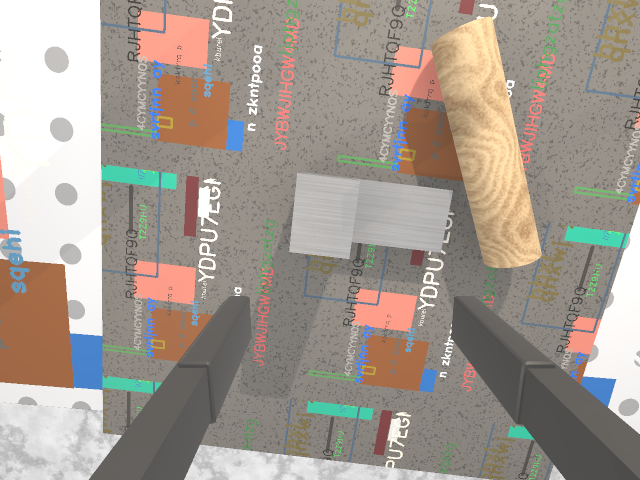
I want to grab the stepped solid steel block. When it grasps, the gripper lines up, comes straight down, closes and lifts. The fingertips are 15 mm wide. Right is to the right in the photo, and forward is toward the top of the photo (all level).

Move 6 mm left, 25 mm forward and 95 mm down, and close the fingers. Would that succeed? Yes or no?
Yes

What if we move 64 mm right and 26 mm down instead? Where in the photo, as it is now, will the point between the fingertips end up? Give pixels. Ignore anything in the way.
(488, 293)

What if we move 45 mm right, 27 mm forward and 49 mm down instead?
(433, 226)

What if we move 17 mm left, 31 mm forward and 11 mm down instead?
(307, 232)

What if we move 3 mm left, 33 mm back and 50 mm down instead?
(336, 334)

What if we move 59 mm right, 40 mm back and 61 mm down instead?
(442, 335)

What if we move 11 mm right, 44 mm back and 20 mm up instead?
(385, 461)

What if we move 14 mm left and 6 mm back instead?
(314, 332)
